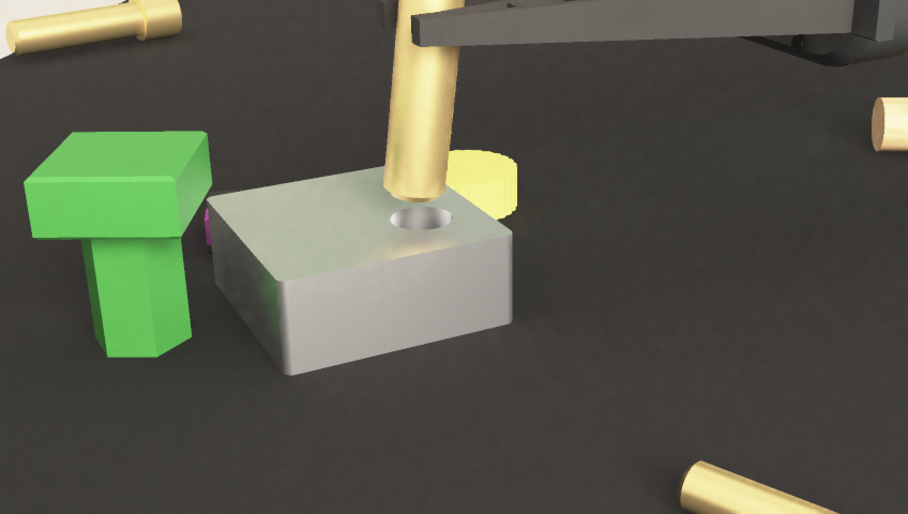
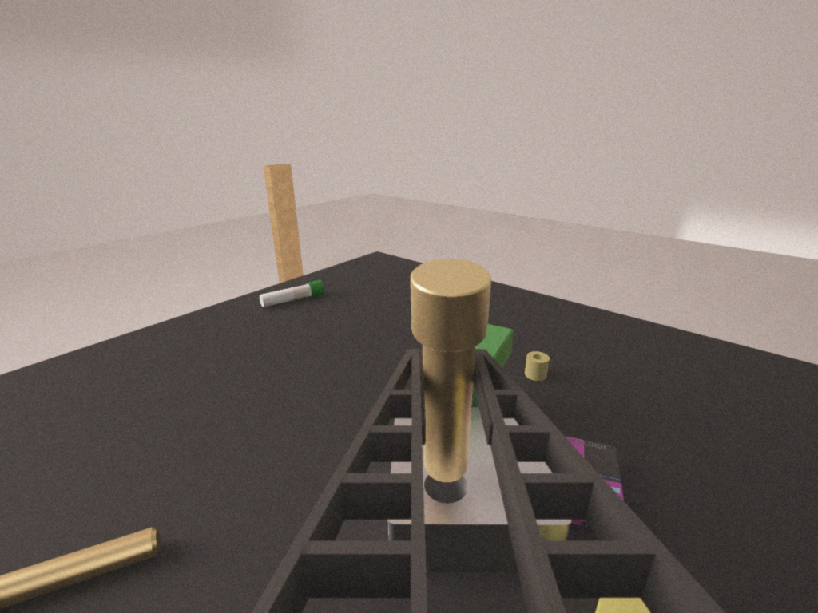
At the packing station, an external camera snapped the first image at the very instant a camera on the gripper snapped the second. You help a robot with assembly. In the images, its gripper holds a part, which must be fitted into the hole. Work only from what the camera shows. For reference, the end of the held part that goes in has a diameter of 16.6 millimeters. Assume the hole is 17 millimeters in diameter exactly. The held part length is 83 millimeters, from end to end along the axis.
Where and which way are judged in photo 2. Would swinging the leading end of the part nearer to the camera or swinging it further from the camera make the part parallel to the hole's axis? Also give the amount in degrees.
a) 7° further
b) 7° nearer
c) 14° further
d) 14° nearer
b
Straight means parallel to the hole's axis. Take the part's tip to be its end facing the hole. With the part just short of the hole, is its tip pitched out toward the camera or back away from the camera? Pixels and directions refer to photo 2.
Back away from the camera
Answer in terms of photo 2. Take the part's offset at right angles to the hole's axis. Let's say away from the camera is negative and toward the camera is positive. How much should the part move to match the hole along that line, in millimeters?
+2.1 mm
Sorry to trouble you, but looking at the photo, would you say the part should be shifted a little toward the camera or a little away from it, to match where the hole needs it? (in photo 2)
toward
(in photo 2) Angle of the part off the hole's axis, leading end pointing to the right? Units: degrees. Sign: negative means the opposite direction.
1
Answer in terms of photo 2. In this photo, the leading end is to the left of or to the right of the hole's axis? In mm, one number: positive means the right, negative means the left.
-0.3
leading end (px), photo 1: (413, 194)
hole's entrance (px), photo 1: (421, 218)
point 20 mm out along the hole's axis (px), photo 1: (419, 147)
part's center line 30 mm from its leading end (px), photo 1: (423, 84)
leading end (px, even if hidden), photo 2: (445, 466)
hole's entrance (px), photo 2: (445, 485)
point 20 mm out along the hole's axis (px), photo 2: (447, 445)
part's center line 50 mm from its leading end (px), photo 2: (448, 365)
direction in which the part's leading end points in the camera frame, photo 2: [0.02, 0.86, 0.51]
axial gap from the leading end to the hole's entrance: 7.3 mm
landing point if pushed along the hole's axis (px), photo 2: (445, 480)
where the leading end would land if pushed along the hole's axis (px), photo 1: (414, 219)
